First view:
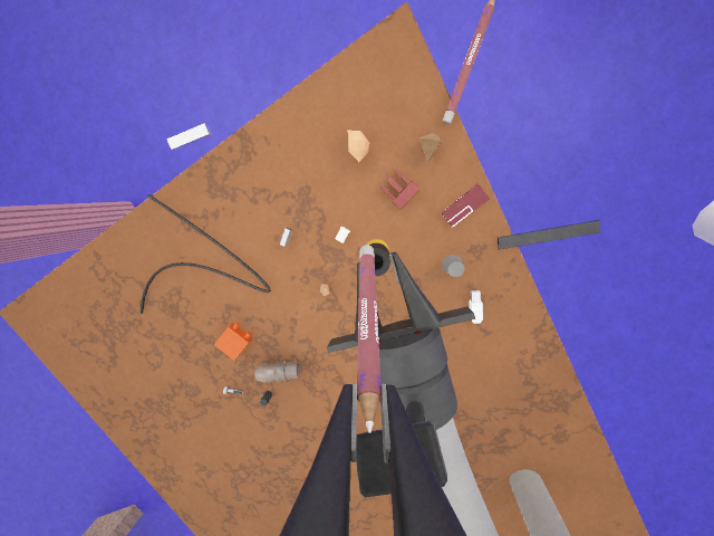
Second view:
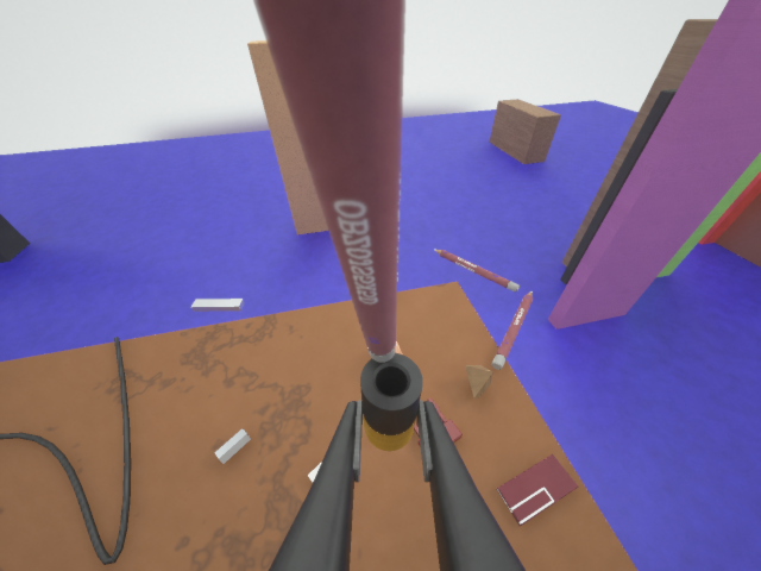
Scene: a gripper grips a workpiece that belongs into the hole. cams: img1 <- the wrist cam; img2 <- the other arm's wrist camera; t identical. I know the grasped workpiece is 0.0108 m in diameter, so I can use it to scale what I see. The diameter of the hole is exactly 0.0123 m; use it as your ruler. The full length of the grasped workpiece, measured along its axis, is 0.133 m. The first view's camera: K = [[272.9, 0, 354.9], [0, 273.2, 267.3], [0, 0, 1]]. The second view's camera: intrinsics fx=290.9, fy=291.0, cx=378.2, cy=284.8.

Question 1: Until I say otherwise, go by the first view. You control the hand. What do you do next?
Swing the workpiece's tail end 3.7° left and 20.7° up in the image, pivoting on its leading end. Move the workpiece 7 mm right and 10 mm down in the image. Then slide it straight in.
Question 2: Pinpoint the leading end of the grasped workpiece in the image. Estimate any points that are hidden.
(366, 250)
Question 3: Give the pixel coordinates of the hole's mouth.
(375, 262)
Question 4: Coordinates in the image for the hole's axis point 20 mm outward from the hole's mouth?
(374, 269)
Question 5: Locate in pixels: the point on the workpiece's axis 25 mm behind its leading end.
(367, 269)
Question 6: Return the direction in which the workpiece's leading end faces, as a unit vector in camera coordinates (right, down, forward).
[0.03, -0.59, 0.81]
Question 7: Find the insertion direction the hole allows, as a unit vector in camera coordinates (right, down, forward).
[0.10, -0.26, 0.96]
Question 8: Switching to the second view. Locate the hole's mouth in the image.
(391, 379)
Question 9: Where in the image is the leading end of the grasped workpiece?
(382, 349)
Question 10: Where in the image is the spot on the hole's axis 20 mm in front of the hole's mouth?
(393, 348)
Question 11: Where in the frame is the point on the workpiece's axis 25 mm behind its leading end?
(379, 330)
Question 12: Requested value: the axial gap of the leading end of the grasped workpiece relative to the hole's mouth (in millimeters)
2
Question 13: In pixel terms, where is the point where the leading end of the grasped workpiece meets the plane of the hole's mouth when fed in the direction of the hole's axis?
(382, 352)
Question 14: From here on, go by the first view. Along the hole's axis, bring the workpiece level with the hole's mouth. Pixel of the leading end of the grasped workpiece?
(367, 249)
